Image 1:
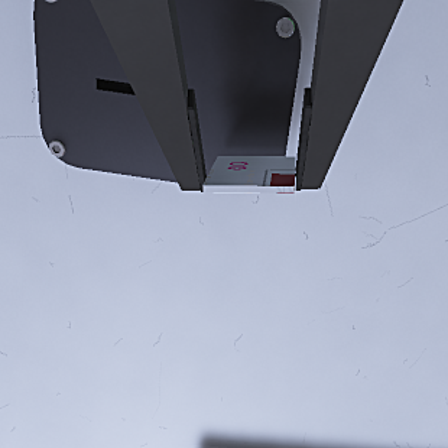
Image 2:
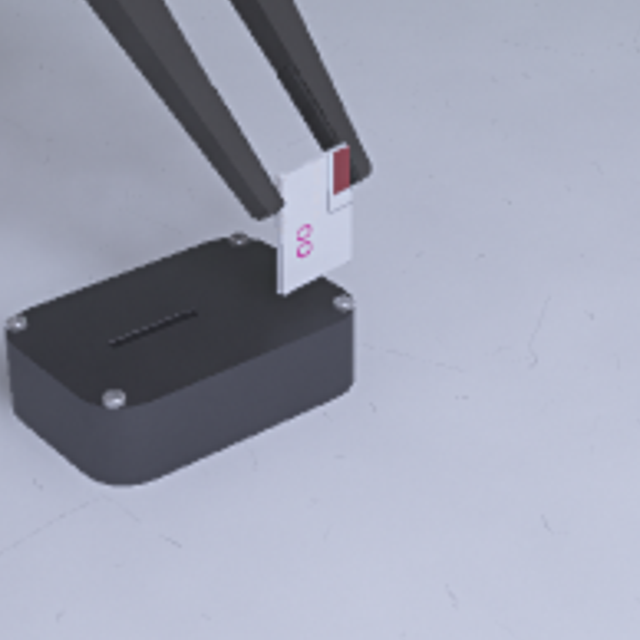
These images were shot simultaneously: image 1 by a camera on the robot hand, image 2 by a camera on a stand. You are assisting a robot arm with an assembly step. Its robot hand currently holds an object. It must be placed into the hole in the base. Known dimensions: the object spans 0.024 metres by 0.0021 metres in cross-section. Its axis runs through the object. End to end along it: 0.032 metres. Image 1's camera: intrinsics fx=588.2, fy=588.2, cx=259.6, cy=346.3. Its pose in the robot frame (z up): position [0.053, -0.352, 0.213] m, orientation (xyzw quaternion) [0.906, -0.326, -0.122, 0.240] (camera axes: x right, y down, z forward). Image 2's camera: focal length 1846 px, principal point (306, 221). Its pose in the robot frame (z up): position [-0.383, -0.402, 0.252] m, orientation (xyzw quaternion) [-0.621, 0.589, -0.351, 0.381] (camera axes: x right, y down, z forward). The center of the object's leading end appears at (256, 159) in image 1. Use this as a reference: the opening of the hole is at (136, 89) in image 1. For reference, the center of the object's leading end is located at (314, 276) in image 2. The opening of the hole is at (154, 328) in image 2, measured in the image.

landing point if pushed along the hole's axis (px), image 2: (315, 298)
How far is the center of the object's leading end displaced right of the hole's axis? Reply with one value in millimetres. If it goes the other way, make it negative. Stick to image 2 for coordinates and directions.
39.8
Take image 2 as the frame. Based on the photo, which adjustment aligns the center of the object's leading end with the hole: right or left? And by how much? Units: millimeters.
left, 39.8 mm
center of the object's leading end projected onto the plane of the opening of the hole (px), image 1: (258, 154)
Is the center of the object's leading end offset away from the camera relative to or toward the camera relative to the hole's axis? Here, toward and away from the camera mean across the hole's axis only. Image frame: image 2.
away
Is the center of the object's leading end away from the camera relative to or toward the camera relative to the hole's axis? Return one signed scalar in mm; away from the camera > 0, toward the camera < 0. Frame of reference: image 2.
11.5
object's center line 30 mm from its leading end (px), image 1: (249, 187)
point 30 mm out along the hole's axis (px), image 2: (147, 218)
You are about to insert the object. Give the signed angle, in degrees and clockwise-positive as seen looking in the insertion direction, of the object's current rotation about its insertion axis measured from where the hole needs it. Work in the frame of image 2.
-8°
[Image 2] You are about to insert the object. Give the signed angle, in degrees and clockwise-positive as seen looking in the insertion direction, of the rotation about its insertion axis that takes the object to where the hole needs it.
+8°
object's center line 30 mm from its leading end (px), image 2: (313, 167)
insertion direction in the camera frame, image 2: [0.01, 0.89, 0.46]
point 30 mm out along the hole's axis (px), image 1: (109, 106)
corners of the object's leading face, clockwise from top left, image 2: (277, 292), (344, 257), (350, 260), (283, 295)
